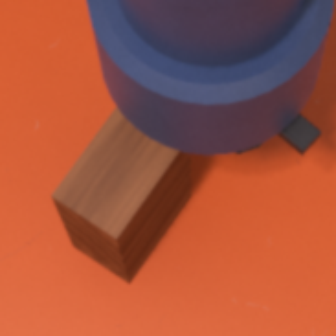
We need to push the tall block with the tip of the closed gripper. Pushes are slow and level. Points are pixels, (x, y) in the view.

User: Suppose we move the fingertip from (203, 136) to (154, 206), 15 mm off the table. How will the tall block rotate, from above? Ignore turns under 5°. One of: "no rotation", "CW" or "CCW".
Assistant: CW
